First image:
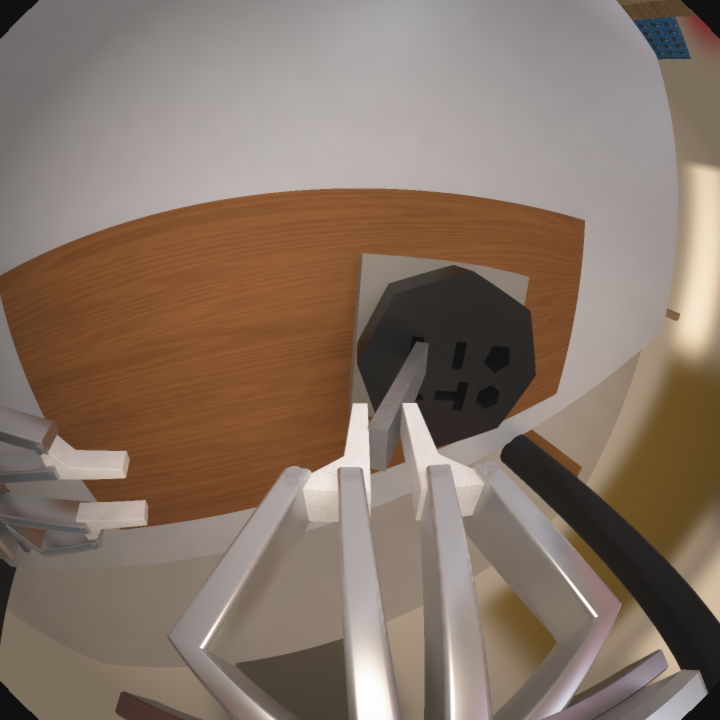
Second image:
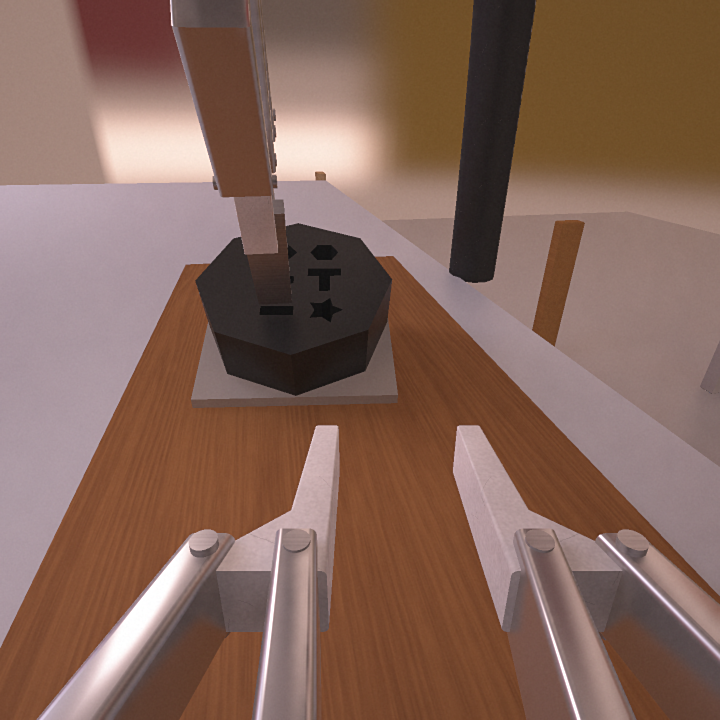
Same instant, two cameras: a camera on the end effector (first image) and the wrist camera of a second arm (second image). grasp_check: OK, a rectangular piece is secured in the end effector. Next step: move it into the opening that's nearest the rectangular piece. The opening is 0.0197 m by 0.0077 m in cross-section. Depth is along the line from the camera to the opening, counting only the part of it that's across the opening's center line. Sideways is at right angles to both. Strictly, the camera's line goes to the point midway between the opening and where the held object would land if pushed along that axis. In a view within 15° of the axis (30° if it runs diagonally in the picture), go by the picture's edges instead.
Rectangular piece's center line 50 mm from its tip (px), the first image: [400, 401]
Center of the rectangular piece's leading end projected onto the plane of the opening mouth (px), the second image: [276, 308]
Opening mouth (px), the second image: [276, 310]
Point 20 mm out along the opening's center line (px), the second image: [272, 284]
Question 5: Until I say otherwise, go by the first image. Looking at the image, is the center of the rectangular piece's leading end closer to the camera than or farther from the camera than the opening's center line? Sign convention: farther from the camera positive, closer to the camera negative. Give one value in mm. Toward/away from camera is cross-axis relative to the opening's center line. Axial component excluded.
0.9
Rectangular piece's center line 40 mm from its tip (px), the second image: [269, 262]
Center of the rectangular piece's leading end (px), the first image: [421, 357]
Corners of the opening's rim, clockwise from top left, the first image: [412, 336], [424, 337], [419, 367], [407, 367]
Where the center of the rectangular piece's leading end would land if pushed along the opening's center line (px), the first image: [418, 352]
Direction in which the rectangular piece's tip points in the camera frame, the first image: [0.35, -0.39, 0.85]
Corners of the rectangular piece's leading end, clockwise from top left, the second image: [258, 293], [291, 292], [292, 303], [258, 304]
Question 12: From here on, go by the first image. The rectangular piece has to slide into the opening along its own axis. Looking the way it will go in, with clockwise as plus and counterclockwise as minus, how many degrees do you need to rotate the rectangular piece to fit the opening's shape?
+4.2°
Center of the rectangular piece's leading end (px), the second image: [275, 298]
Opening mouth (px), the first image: [416, 352]
